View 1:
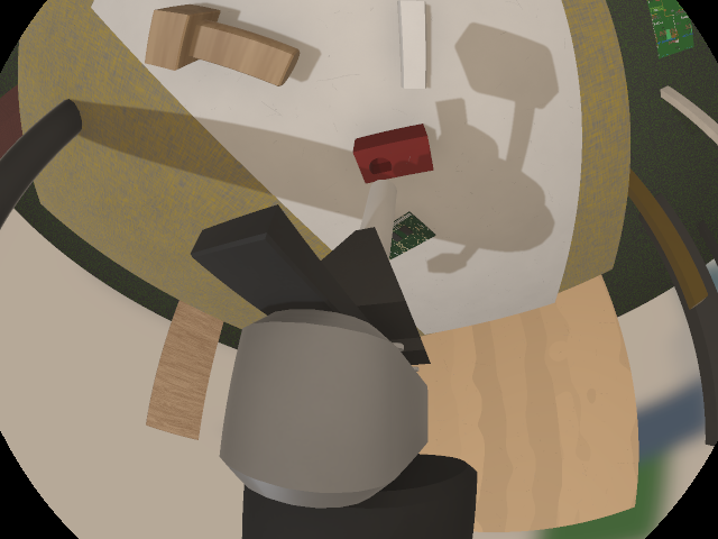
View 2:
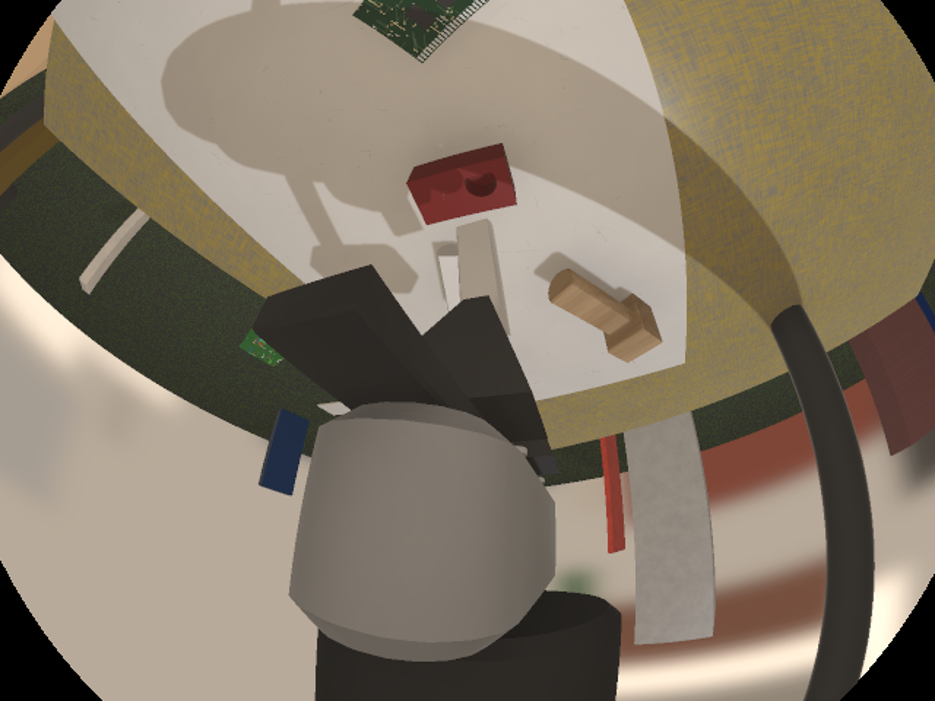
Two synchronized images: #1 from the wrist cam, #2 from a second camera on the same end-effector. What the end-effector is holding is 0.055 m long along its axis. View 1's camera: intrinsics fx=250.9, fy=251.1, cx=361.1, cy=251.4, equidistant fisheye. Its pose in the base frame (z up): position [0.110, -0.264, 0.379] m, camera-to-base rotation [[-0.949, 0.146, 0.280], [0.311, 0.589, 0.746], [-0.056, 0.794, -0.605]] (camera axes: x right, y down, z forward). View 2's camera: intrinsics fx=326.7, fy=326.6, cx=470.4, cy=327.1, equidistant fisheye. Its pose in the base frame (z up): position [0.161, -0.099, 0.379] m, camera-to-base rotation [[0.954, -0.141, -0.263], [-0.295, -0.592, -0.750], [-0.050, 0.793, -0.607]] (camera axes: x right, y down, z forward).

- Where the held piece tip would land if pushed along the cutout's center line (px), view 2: (477, 192)
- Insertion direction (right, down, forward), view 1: [0.06, -0.79, 0.60]
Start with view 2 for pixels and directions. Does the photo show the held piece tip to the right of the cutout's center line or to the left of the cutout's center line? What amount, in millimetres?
Left, 1.3 mm
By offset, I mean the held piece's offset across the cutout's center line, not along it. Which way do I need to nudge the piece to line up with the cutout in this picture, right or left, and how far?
Right, 1.3 mm
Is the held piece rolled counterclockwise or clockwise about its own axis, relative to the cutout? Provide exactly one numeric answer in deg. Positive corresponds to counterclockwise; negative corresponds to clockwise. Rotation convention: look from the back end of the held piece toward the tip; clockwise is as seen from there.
1
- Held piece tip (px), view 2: (474, 230)
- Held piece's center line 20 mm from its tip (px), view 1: (379, 212)
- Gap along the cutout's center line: 33.0 mm
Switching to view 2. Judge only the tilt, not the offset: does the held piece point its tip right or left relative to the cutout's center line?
Left
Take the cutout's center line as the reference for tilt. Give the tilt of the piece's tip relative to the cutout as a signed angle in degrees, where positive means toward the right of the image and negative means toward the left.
-7°
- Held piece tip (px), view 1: (383, 190)
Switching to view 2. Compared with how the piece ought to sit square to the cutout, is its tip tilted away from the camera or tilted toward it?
Toward it
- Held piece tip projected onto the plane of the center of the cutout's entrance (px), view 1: (383, 160)
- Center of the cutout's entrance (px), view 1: (380, 167)
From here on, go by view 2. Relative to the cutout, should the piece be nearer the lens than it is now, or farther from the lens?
Nearer
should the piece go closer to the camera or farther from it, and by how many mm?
closer to the camera, 5.6 mm
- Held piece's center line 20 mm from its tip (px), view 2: (478, 262)
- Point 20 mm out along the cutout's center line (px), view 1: (380, 184)
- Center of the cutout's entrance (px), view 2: (480, 183)
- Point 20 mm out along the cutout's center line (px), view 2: (479, 203)
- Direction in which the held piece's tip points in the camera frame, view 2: [-0.06, -0.83, 0.55]
